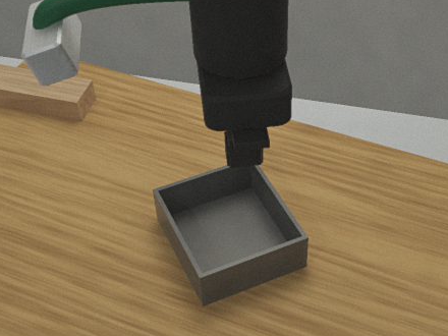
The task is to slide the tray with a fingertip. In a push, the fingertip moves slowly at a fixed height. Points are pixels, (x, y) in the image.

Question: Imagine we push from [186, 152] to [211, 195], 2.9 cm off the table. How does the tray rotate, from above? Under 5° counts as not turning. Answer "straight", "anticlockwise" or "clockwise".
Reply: straight
